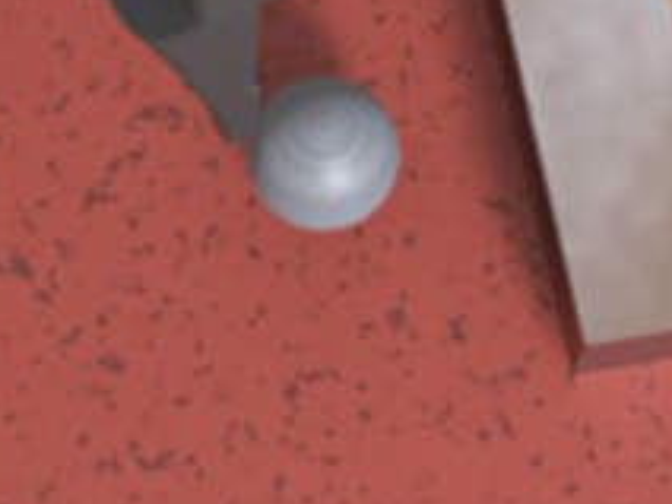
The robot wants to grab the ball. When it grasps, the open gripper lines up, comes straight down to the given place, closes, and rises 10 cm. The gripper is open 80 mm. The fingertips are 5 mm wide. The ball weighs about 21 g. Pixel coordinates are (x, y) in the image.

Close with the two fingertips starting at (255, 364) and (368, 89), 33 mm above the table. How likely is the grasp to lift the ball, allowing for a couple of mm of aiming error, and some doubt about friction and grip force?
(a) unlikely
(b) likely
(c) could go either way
a
